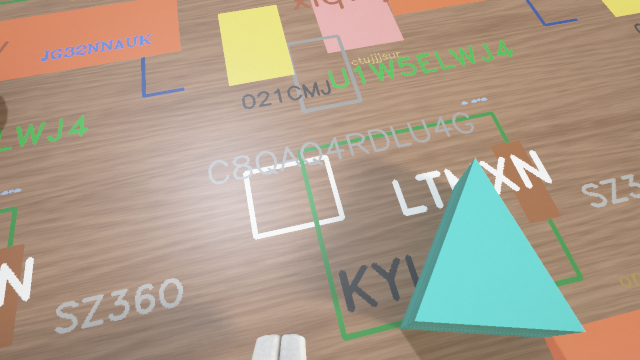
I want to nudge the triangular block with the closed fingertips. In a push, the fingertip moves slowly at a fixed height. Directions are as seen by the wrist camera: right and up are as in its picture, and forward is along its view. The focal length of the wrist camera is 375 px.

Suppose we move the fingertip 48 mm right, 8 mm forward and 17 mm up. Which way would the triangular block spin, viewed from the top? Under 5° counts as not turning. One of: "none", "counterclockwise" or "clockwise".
counterclockwise

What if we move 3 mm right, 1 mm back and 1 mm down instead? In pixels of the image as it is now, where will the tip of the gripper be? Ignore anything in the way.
[293, 348]

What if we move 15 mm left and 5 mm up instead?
[225, 324]

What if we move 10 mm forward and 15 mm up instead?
[285, 278]
